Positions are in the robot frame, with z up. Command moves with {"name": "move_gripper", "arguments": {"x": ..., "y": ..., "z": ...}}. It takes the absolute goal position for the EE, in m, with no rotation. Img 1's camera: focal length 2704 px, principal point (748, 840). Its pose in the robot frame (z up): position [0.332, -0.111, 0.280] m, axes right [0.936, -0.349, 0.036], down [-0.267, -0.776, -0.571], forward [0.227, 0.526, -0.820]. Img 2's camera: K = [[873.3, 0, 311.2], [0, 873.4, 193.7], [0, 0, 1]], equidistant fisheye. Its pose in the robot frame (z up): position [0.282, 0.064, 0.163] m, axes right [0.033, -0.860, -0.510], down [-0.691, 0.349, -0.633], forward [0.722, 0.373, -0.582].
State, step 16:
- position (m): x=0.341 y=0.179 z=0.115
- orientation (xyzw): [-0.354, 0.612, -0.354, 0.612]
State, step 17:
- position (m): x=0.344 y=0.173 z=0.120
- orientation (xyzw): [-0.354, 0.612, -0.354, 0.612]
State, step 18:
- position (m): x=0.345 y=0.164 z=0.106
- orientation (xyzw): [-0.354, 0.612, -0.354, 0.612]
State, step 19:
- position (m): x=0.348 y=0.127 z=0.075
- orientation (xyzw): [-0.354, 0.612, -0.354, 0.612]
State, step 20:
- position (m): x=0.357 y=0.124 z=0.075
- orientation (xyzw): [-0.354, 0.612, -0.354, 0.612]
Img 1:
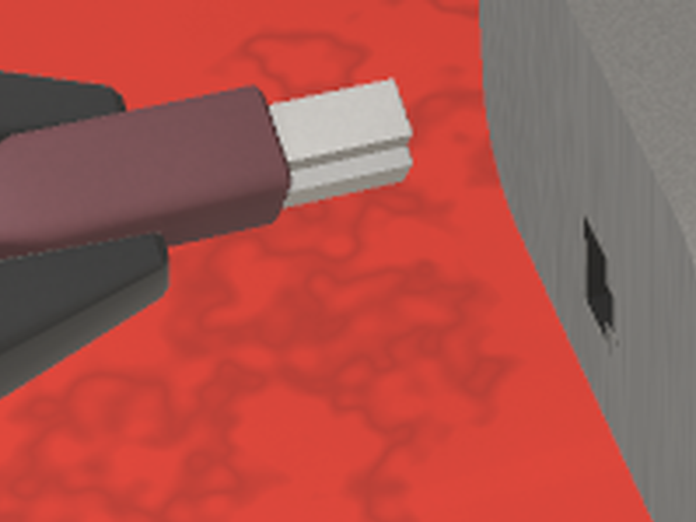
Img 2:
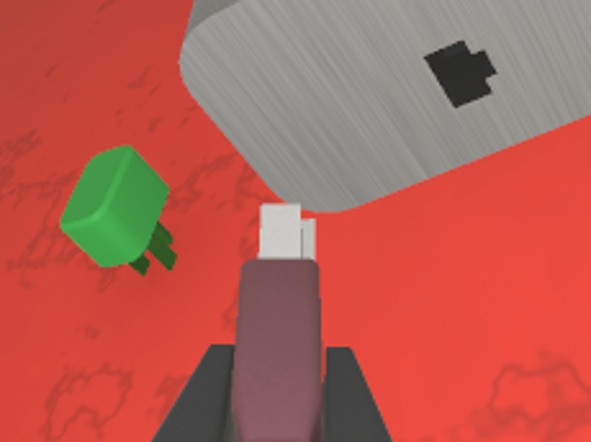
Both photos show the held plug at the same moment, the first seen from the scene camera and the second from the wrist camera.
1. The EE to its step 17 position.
{"name": "move_gripper", "arguments": {"x": 0.344, "y": 0.173, "z": 0.120}}
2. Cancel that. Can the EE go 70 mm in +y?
{"name": "move_gripper", "arguments": {"x": 0.357, "y": 0.194, "z": 0.075}}
